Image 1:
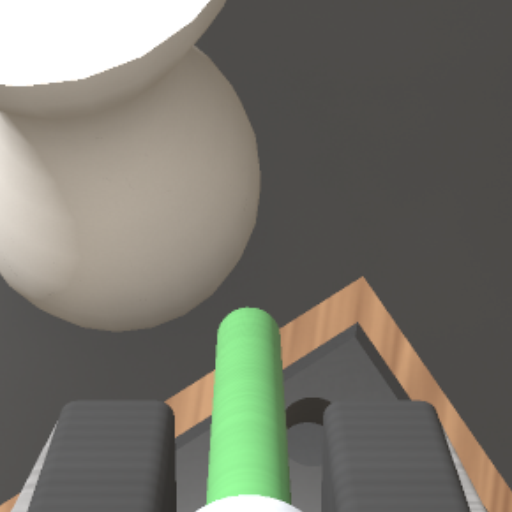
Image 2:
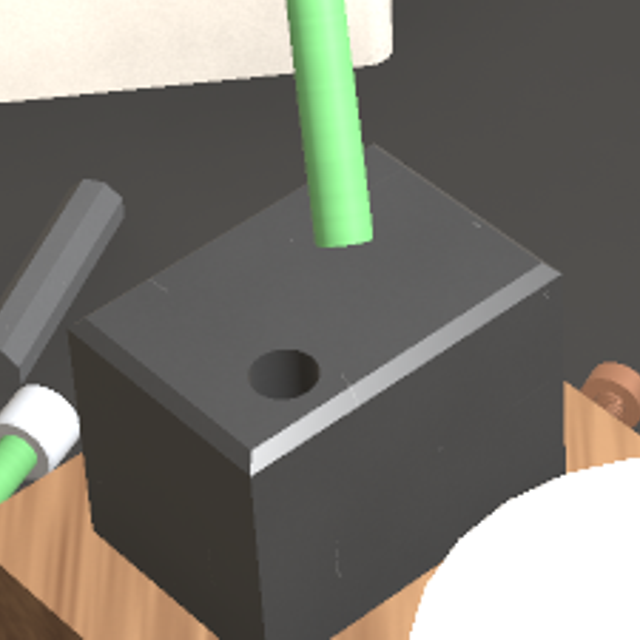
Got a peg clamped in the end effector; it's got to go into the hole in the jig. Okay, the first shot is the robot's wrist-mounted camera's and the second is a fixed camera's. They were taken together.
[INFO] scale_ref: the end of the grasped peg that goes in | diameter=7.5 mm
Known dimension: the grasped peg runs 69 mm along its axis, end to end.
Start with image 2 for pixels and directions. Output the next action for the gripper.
Swing the peg's tail end 3° right and 33° closer to the camera, pivoting on its tip. Shift the peg 9 mm left and 5 mm farther from the camera. Then push it straight in.
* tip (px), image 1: (248, 337)
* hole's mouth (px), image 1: (312, 431)
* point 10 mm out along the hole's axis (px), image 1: (315, 417)
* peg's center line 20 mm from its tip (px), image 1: (248, 396)
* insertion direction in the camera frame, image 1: [0.00, 0.16, 0.99]
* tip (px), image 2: (344, 241)
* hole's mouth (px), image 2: (283, 374)
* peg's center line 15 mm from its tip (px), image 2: (330, 125)
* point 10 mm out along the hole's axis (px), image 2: (279, 318)
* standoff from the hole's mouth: 27 mm
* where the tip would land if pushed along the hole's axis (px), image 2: (354, 397)
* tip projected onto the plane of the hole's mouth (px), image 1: (249, 388)
